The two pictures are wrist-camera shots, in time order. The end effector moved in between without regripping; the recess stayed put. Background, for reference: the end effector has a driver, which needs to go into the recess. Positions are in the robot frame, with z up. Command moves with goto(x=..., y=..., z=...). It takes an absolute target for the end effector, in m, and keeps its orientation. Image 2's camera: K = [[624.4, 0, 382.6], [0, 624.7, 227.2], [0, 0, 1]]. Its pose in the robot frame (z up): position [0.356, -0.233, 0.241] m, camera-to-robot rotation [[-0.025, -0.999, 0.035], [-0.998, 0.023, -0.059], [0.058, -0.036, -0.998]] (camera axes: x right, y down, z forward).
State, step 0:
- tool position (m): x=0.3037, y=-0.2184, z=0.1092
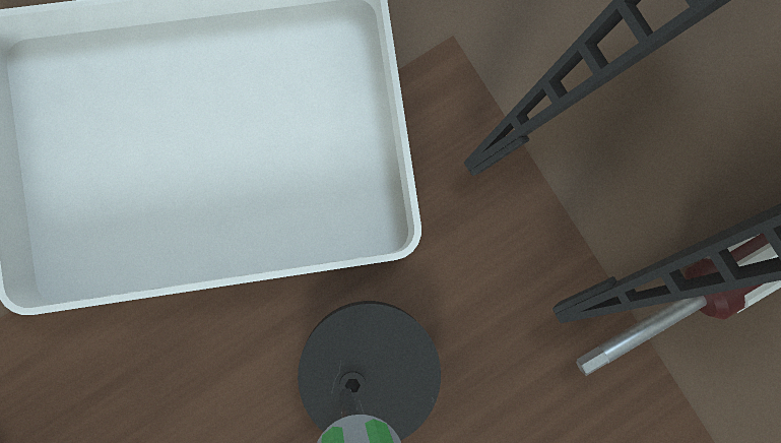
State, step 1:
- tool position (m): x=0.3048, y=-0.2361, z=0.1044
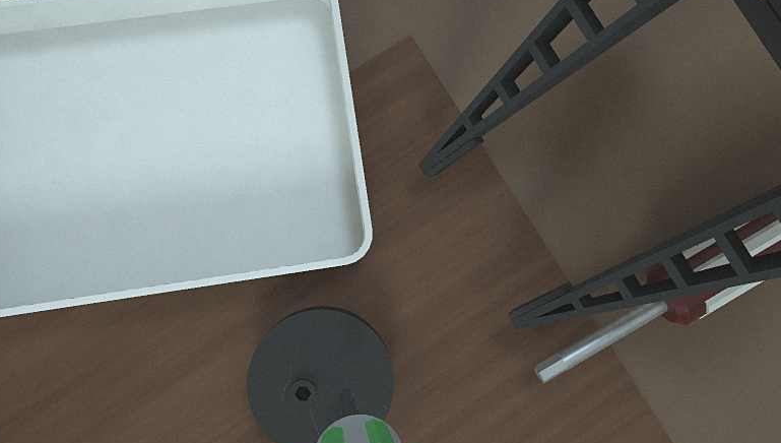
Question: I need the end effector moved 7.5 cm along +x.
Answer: goto(x=0.3798, y=-0.2361, z=0.1044)
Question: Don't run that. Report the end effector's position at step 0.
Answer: x=0.3037, y=-0.2184, z=0.1092
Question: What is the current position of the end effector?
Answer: x=0.3048, y=-0.2361, z=0.1044
